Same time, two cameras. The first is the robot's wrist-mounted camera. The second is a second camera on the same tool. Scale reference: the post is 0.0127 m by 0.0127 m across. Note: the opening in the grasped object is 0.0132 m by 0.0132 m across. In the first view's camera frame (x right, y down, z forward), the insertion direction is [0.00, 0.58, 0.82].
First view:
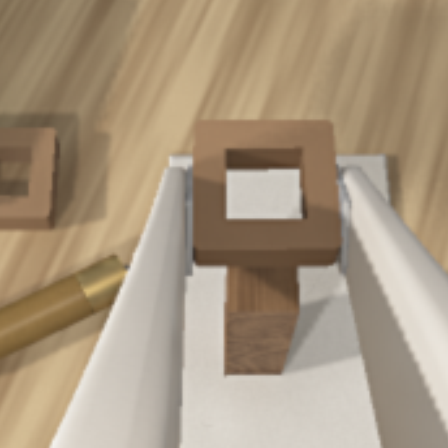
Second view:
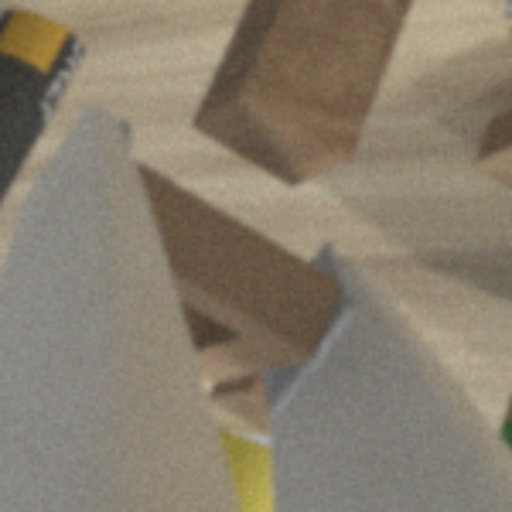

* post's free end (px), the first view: (263, 278)
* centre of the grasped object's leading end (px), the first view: (263, 203)
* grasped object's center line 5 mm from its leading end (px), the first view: (264, 190)
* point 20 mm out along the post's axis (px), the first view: (269, 233)
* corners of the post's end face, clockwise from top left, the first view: (227, 245), (297, 245), (300, 310), (227, 311)
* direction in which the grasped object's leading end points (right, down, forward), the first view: [0.00, 0.58, 0.82]
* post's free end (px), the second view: (268, 142)
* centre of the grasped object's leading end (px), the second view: (192, 243)
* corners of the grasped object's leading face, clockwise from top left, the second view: (56, 208), (137, 158), (345, 282), (240, 316)
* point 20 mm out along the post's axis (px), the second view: (191, 320)
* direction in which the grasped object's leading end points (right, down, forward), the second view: [0.41, -0.79, 0.46]
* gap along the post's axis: 9.4 mm
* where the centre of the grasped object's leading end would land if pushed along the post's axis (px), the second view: (226, 166)
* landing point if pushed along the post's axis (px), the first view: (260, 225)
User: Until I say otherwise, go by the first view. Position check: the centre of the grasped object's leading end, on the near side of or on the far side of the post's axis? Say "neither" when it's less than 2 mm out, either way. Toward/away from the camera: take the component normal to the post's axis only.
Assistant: far side
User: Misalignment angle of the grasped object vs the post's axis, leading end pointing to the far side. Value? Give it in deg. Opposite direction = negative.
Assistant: 0
